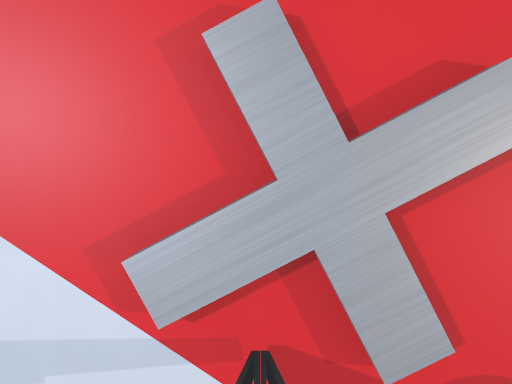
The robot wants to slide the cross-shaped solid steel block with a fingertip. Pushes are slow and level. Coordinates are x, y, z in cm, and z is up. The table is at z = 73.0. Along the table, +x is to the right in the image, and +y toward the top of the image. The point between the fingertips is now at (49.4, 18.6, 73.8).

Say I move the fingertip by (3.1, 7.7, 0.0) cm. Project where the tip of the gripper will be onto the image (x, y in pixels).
(341, 169)

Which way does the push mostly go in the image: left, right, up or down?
up

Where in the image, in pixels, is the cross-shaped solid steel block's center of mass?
(327, 195)

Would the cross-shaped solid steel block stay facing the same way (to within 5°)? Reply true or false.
true
